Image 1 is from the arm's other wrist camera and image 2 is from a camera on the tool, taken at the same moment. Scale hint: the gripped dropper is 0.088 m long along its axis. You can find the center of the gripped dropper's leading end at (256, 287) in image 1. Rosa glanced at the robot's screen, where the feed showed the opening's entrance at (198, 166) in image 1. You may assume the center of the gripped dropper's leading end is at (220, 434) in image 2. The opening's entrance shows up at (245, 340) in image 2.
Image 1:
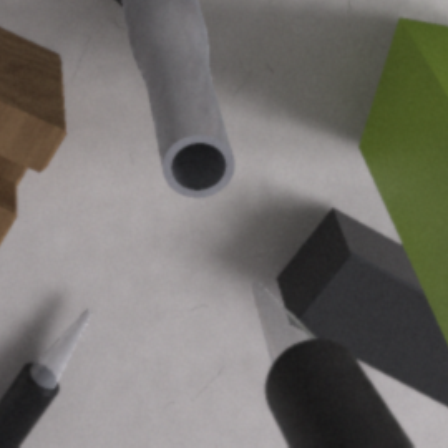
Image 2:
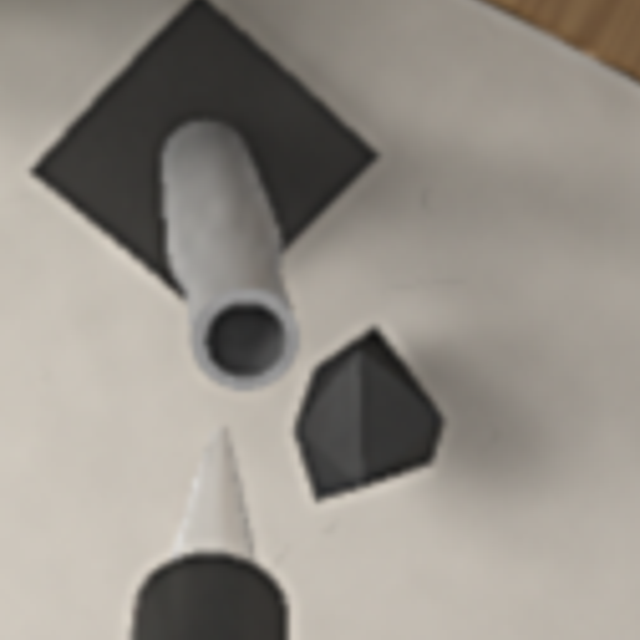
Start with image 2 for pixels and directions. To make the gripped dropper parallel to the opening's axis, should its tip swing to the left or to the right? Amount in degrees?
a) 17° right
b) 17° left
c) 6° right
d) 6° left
d

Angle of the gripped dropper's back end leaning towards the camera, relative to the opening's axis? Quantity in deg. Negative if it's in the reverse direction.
-11

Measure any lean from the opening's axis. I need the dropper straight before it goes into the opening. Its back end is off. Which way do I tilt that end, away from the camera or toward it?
Toward the camera.
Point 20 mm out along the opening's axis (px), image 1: (216, 243)
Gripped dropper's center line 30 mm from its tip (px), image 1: (325, 405)
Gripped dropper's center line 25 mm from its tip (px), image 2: (211, 607)
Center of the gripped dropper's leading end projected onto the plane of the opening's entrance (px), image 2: (207, 342)
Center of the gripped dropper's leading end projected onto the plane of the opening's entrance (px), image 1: (223, 166)
